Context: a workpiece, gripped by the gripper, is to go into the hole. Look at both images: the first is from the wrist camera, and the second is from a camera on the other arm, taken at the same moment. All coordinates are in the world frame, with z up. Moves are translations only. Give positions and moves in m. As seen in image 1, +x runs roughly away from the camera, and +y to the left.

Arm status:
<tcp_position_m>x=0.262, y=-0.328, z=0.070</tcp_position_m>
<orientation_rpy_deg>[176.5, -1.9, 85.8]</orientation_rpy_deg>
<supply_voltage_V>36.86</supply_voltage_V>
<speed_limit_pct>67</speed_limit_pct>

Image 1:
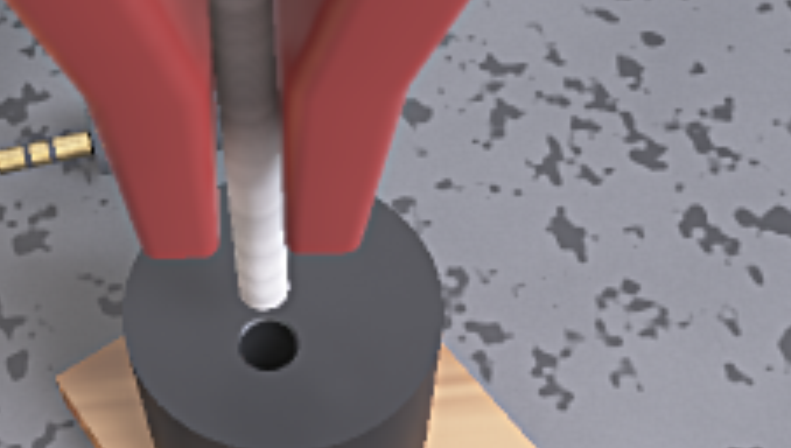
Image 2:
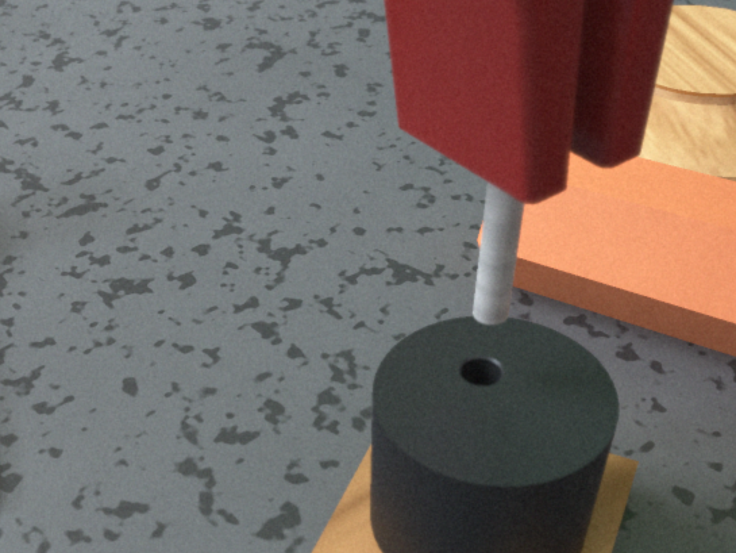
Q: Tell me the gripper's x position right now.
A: 0.262

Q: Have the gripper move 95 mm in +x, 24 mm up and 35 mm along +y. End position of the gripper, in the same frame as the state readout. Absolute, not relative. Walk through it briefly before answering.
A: Now at x=0.262, y=-0.328, z=0.070
Move by x=0.095, y=0.035, z=0.024
x: 0.262 + 0.095 = 0.357
y: -0.328 + 0.035 = -0.293
z: 0.070 + 0.024 = 0.094
=> x=0.357, y=-0.293, z=0.094

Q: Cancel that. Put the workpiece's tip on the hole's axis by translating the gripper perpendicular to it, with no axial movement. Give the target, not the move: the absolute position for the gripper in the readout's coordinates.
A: x=0.262, y=-0.328, z=0.070
